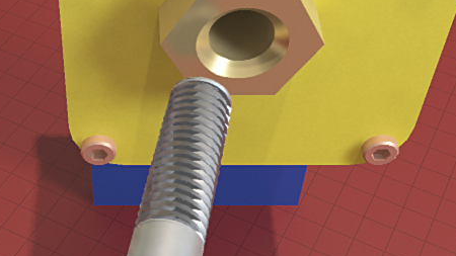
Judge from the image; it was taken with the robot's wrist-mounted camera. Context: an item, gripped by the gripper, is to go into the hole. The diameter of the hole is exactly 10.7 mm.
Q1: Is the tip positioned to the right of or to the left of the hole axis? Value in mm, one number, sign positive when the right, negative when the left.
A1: -7.3
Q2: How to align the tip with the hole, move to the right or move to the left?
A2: Right
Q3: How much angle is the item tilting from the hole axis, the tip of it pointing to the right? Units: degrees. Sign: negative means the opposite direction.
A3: +12.2
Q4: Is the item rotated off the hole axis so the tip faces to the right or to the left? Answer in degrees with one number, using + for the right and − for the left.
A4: +12.2
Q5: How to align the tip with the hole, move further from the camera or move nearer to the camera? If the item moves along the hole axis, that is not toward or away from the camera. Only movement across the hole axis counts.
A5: Nearer
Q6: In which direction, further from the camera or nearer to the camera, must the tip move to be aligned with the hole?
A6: Nearer
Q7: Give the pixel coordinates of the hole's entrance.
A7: (242,44)
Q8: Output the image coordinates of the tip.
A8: (201,98)
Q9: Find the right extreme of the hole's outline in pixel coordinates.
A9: (276,40)
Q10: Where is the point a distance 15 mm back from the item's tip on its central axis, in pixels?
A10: (184,170)
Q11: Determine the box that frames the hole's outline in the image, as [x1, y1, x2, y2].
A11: [208, 18, 276, 68]
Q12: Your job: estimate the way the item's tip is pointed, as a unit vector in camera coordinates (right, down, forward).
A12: [0.21, -0.72, 0.66]
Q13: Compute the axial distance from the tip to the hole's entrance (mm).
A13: 7.5 mm
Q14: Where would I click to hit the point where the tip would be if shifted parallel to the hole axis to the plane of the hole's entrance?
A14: (198,65)
